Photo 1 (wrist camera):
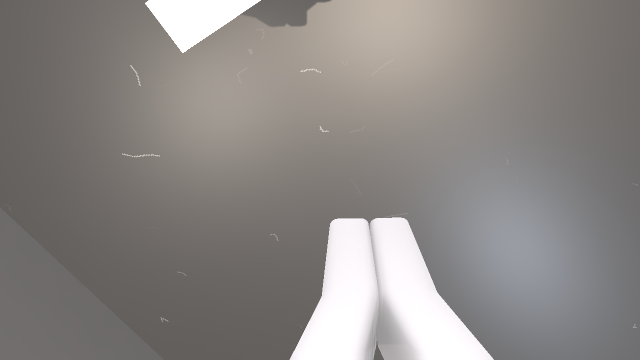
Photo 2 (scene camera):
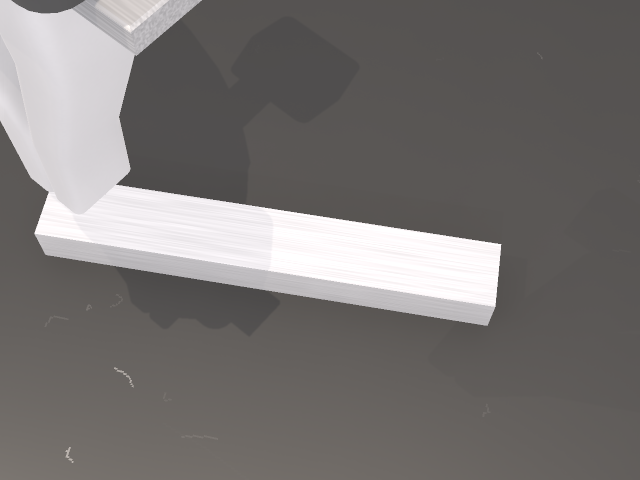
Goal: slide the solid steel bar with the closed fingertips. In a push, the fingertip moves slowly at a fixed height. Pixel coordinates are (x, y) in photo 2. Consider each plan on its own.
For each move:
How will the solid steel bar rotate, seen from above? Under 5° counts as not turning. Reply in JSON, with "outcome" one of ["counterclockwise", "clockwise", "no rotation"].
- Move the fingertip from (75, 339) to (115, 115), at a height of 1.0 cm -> {"outcome": "clockwise"}
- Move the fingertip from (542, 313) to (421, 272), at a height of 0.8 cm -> {"outcome": "no rotation"}
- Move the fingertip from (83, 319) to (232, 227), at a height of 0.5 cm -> {"outcome": "clockwise"}
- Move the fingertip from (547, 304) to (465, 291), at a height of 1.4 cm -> {"outcome": "no rotation"}
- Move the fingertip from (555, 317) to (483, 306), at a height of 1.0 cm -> {"outcome": "no rotation"}
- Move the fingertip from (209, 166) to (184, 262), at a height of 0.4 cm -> {"outcome": "counterclockwise"}
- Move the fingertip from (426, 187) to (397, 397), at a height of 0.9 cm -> {"outcome": "clockwise"}
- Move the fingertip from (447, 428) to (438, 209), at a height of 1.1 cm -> {"outcome": "counterclockwise"}
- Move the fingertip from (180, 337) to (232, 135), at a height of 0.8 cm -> {"outcome": "clockwise"}
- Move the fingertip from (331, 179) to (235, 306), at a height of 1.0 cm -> {"outcome": "clockwise"}
